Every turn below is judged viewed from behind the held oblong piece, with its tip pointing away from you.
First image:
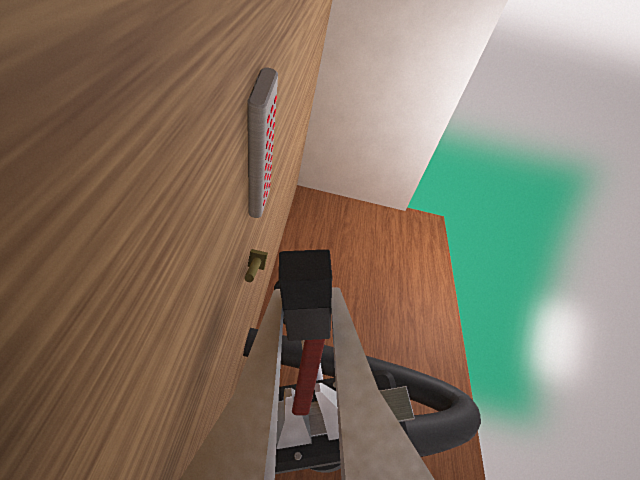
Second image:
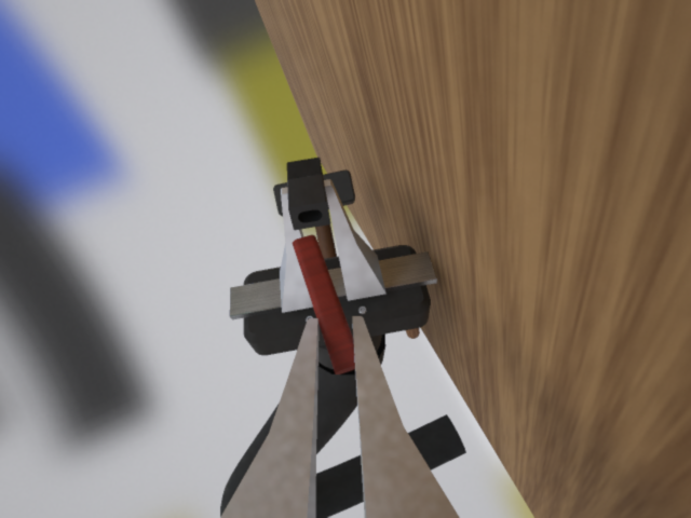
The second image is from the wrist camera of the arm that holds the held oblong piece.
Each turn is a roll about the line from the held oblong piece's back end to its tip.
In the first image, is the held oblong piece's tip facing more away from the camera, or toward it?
Toward
